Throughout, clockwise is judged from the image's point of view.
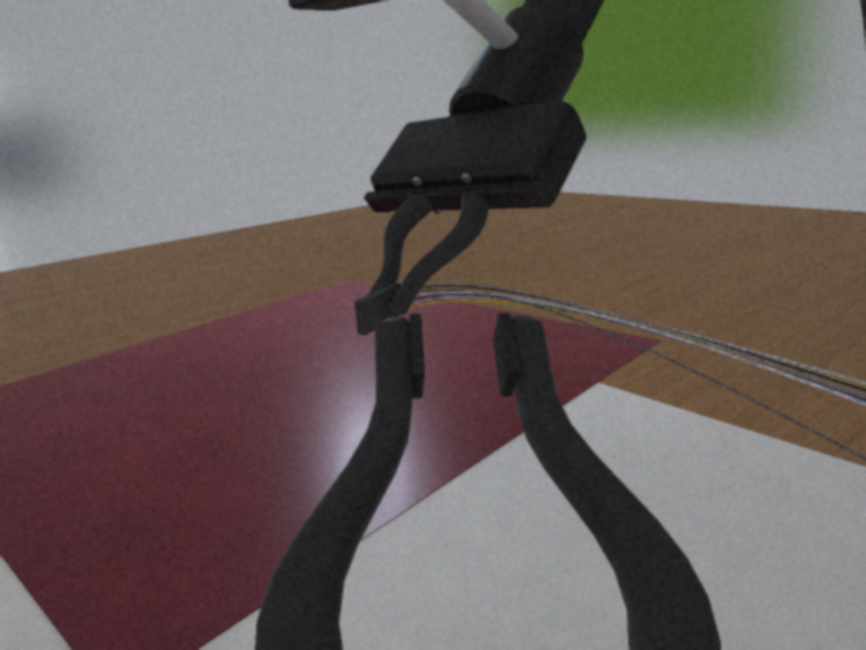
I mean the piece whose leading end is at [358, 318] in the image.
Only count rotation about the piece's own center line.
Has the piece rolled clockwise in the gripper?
Yes
